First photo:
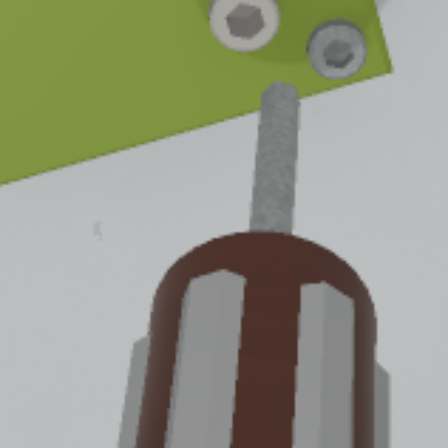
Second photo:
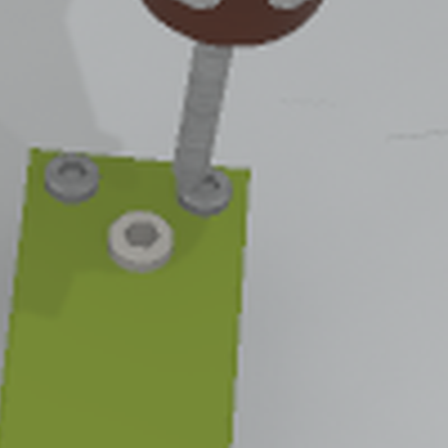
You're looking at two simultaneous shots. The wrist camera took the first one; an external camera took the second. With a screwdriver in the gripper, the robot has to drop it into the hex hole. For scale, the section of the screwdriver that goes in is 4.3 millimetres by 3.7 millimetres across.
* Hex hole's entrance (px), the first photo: [245, 21]
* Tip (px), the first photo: [281, 96]
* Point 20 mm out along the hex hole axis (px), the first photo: [261, 107]
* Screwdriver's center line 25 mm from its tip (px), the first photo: [270, 229]
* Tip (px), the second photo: [189, 172]
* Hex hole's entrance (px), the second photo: [141, 234]
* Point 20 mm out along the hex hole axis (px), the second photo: [154, 120]
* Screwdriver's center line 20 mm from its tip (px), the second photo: [208, 74]
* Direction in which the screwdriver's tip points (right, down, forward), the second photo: [-0.04, 0.38, 0.92]
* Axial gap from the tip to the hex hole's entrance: 9.8 mm
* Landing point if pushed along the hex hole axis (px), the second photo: [182, 226]
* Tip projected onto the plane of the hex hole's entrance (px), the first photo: [272, 55]
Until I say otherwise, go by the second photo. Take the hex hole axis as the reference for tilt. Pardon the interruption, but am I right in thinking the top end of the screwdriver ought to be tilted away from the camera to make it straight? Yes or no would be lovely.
Yes
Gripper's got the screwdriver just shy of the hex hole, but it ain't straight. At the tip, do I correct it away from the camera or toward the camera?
Toward
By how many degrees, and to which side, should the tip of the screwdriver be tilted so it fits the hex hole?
2° to the right
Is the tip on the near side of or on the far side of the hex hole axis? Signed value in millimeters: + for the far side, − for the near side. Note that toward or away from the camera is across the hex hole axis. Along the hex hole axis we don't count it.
1.9
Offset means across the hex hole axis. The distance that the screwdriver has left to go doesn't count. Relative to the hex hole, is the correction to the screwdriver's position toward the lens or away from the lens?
Toward the lens
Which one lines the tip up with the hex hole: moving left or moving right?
Left
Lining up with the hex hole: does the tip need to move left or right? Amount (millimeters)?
Left, 4.7 mm
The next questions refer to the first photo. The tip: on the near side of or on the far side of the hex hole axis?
Far side
